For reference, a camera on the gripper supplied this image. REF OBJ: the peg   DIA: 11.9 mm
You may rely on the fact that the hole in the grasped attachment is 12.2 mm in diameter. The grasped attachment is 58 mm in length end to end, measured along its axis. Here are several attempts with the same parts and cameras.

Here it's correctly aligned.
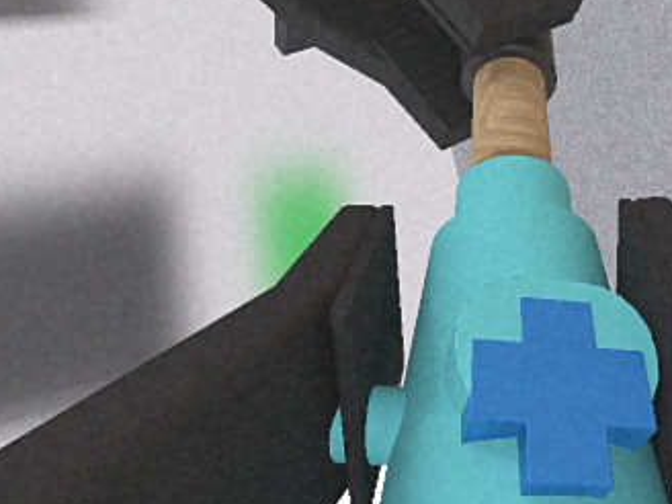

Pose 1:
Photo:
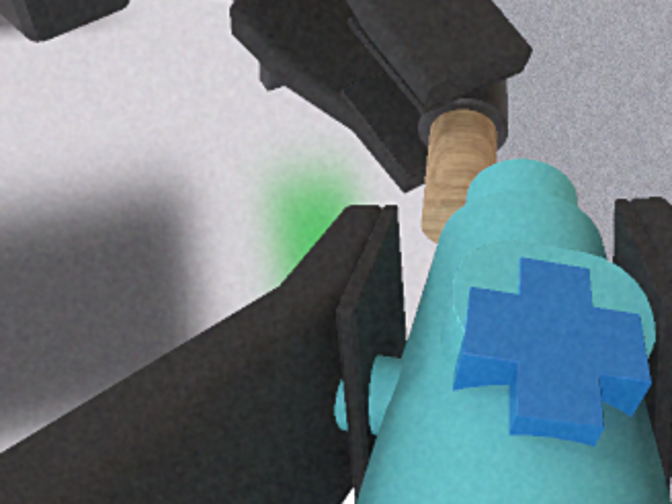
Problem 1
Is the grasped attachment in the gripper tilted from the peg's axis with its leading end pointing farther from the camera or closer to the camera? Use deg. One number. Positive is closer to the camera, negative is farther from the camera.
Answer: -9
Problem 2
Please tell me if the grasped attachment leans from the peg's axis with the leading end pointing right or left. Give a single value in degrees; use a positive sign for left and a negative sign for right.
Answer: -3
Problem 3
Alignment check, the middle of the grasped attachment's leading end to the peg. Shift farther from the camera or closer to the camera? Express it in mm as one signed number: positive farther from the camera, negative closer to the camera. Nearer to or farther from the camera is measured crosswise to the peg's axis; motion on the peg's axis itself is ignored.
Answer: 9
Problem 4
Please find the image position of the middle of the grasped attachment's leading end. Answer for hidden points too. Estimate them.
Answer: (521, 201)

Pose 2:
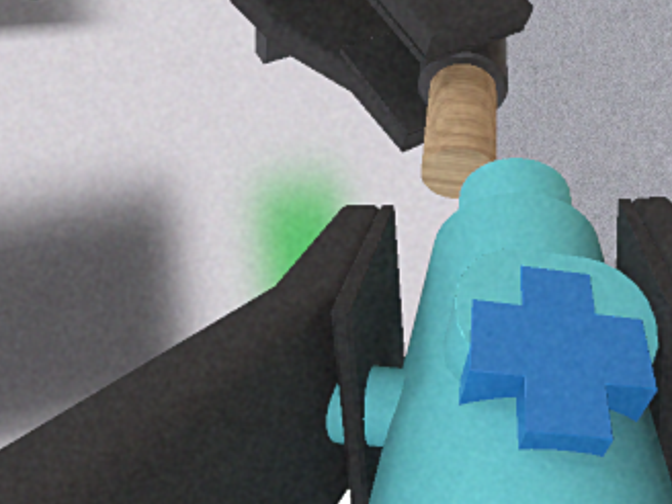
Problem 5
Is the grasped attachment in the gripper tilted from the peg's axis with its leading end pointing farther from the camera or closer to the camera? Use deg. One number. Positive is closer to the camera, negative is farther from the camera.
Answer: -6
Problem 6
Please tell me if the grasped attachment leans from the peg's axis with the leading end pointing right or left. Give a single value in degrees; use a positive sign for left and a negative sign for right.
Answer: -1
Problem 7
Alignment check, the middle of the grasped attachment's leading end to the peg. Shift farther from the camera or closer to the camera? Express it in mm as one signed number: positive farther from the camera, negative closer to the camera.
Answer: 4
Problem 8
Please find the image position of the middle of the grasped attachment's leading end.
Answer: (515, 198)

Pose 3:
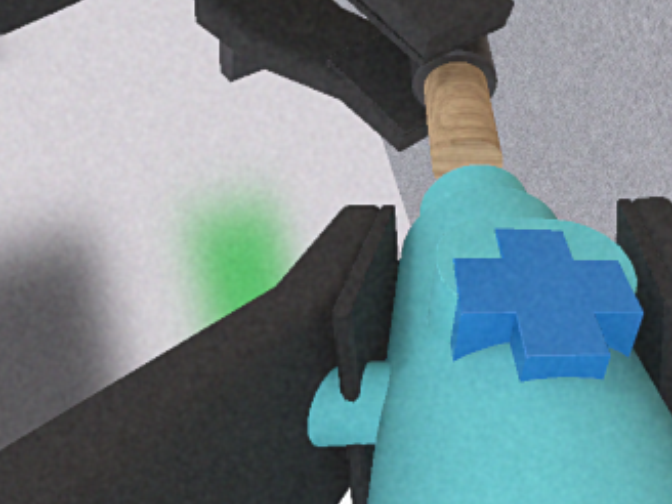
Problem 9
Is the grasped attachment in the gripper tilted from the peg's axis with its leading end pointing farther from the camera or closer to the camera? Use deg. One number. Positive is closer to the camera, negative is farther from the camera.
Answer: -16
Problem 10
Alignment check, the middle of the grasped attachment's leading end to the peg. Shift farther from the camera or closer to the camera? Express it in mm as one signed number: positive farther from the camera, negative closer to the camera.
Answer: 5
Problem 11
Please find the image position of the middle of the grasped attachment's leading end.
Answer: (474, 210)

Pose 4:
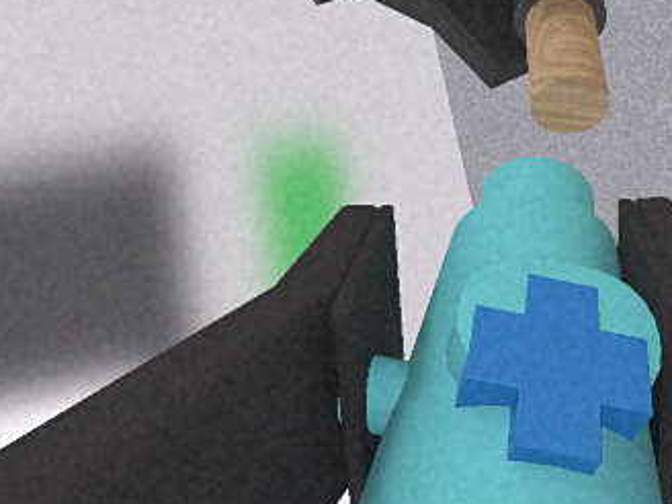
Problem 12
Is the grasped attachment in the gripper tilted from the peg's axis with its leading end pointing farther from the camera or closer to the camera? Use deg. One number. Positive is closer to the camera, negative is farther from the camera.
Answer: -9
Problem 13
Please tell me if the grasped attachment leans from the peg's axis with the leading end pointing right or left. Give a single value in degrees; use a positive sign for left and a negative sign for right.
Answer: -6
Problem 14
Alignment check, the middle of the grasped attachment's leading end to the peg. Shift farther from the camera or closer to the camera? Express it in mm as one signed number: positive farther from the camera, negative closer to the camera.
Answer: -5
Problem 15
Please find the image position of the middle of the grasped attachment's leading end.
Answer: (537, 196)

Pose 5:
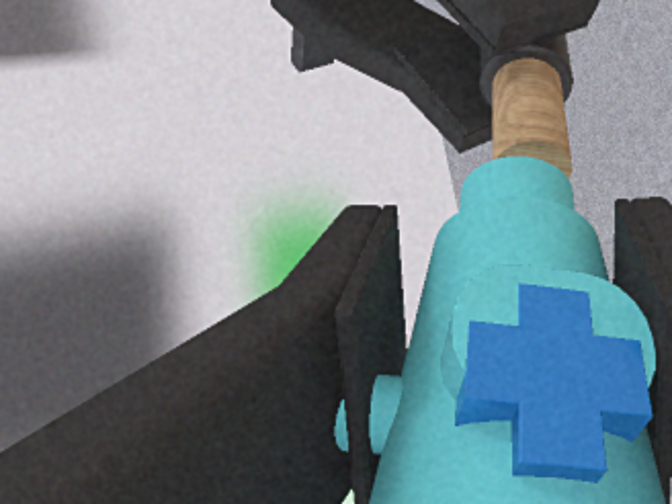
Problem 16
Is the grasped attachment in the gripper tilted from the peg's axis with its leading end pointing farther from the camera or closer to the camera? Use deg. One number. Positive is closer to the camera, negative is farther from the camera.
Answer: 0
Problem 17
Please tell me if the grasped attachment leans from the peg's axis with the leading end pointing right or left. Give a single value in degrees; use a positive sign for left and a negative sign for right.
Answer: -2
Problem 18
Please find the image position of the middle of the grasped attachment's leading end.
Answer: (517, 195)

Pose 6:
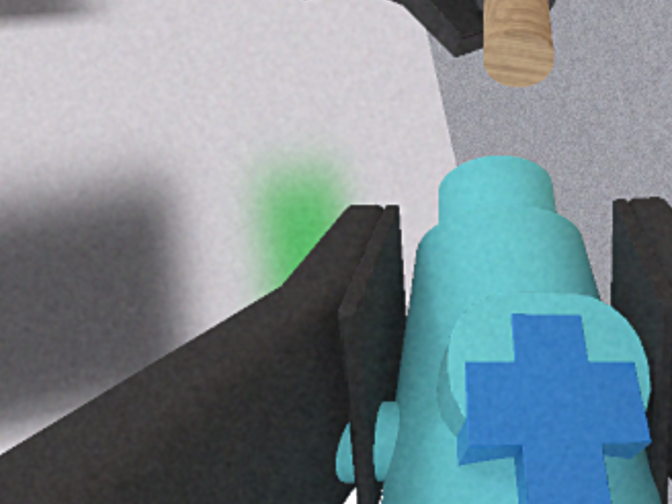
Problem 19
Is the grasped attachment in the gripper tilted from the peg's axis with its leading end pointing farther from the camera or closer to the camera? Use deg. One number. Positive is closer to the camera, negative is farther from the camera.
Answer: 4
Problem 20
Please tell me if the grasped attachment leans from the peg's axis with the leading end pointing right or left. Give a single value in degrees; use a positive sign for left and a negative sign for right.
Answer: 3
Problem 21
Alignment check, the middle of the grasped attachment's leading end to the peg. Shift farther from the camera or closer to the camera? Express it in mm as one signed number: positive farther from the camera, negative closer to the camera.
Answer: -3
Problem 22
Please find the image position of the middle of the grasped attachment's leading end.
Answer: (495, 189)

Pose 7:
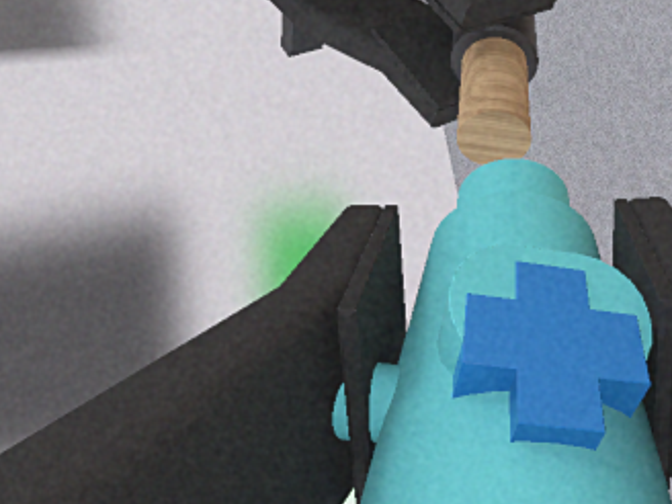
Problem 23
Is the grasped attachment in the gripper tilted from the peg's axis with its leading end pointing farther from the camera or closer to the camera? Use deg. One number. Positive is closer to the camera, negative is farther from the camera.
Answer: -5
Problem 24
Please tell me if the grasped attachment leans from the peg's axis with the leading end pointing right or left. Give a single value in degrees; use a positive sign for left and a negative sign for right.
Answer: -1
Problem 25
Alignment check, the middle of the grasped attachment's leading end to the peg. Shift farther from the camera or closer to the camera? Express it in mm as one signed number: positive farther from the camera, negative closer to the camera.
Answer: 0
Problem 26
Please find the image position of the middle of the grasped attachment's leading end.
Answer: (513, 200)
